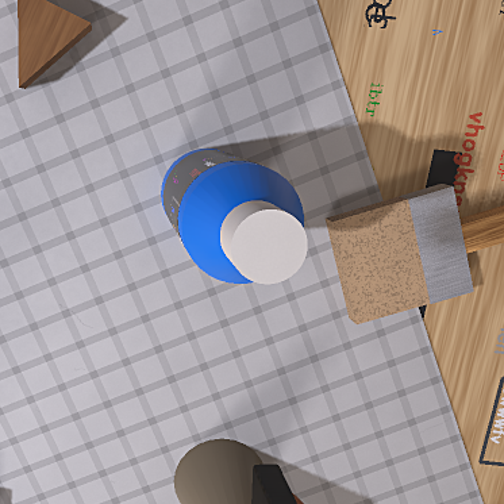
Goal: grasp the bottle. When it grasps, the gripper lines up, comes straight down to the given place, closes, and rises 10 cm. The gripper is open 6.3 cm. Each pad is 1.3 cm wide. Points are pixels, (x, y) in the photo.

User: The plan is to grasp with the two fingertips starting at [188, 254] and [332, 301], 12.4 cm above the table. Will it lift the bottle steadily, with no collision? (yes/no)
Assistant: no
